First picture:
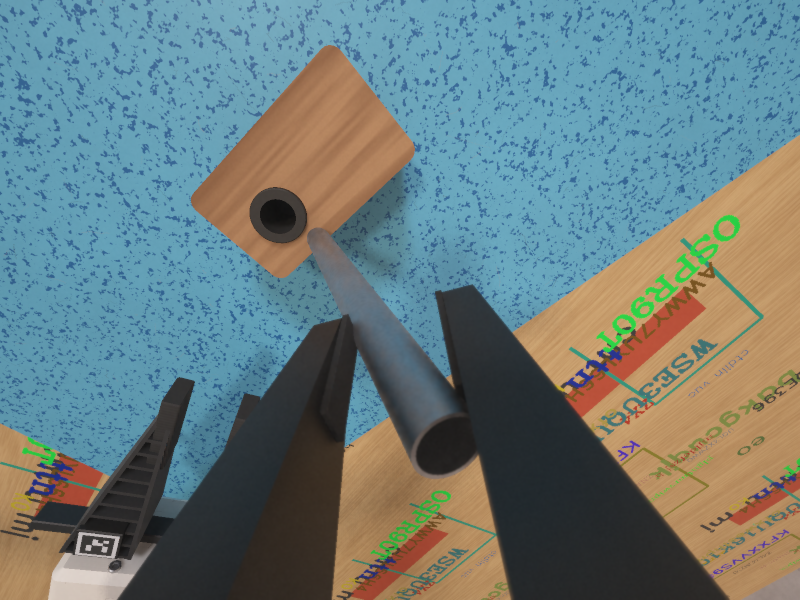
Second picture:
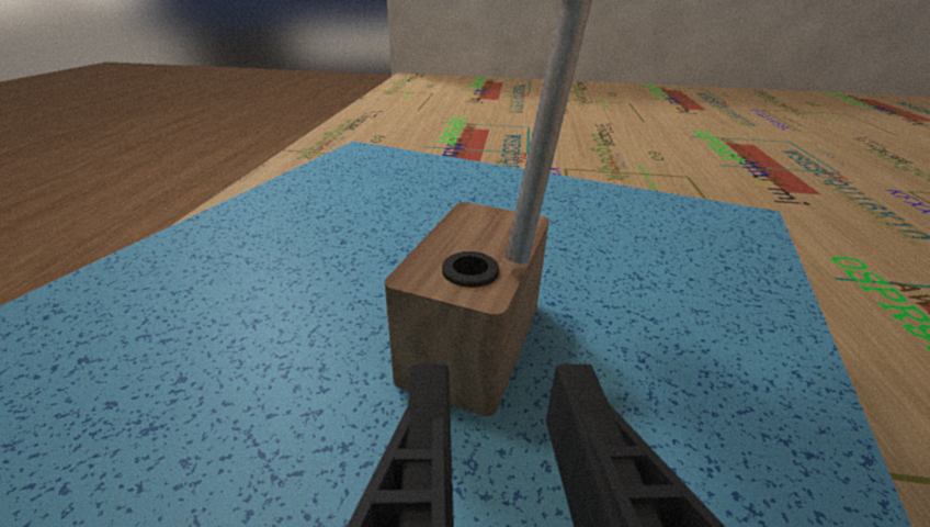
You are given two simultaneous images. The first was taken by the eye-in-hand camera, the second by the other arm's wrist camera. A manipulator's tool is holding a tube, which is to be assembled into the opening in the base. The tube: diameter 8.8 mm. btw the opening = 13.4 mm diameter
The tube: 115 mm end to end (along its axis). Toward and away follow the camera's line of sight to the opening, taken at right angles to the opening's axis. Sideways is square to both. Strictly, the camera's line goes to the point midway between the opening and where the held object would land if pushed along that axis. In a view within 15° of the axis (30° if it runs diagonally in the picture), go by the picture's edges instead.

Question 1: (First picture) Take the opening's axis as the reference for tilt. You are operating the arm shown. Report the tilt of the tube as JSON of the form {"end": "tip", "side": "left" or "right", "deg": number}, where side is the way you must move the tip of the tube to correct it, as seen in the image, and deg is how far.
{"end": "tip", "side": "right", "deg": 8}
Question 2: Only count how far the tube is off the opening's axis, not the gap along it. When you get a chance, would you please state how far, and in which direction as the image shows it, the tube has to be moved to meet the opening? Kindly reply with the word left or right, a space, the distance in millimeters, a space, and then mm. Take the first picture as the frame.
left 17 mm
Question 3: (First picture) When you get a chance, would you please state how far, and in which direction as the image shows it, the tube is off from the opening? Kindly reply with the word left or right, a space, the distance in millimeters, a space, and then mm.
right 17 mm
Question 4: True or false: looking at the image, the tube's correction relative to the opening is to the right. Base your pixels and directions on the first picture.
False
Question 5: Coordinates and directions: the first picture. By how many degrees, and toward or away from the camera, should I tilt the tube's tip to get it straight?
11 degrees, toward the camera.
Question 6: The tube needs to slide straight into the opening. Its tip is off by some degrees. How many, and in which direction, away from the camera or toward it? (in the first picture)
11 degrees, away from the camera.
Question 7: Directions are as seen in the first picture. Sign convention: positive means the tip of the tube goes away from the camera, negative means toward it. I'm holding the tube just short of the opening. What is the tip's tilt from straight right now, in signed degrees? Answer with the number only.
11
